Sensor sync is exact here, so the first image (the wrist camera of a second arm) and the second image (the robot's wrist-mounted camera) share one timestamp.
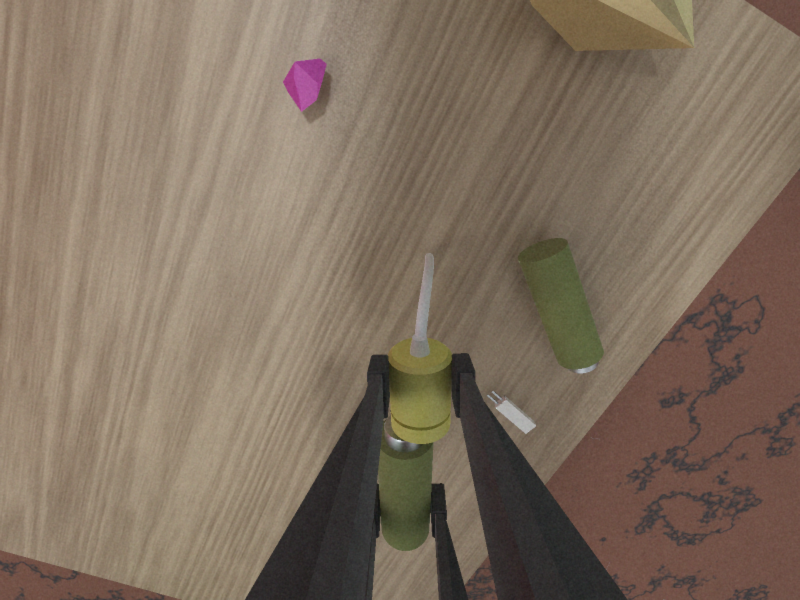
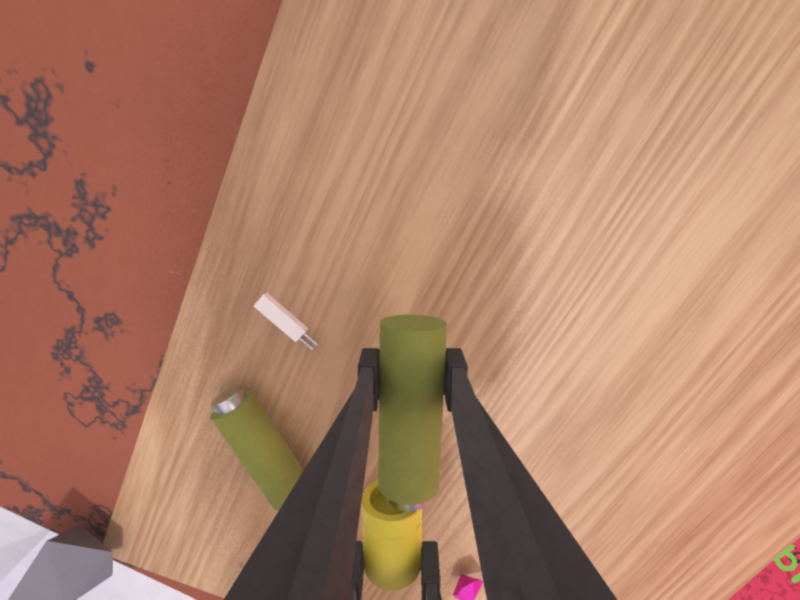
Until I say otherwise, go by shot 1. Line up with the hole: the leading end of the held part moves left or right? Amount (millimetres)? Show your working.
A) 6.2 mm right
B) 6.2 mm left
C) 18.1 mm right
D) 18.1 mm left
Tip at [404, 424], hole at [420, 422]
Gap along the axis ≈ 0.8 mm
Pushed straight in, it lands at [404, 423]
Its miss has a component of 15.8 px left
Scale that way ≈ 2.55 px/mm
Offset = 15.8 / 2.55 = 6.2 mm
Answer: A
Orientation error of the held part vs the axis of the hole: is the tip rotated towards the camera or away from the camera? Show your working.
Tip at [404, 424]
50 mm back along its center line: [405, 502]
If it were straight, that would be at [407, 510]
The difference has a component of 7.4 px away from the camera
At about 2.01 px/mm, that's 7.4 / 2.01 = 3.7 mm
Its tail end leans asin(3.7 / 50) = 4° that way, so its tip points towards the camera
Answer: Towards
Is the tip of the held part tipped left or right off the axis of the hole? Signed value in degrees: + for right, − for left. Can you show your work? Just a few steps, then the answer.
Tip at [404, 424]
50 mm back along its center line: [405, 502]
If it were straight, that would be at [407, 510]
The difference has a component of 2.5 px left
At about 2.21 px/mm, that's 2.5 / 2.21 = 1.1 mm
Its tail end leans asin(1.1 / 50) = 1° that way, so its tip points right
Answer: 1
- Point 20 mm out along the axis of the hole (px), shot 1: [421, 459]
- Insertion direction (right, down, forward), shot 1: [-0.03, -0.90, -0.43]
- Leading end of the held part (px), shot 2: [408, 496]
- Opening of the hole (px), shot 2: [392, 497]
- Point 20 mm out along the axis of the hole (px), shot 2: [391, 452]
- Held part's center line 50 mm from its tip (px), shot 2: [411, 371]
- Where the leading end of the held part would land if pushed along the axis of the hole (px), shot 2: [408, 498]
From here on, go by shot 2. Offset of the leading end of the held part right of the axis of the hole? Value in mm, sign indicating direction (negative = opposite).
6.2
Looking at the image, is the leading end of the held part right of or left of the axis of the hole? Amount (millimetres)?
Right, 6.2 mm
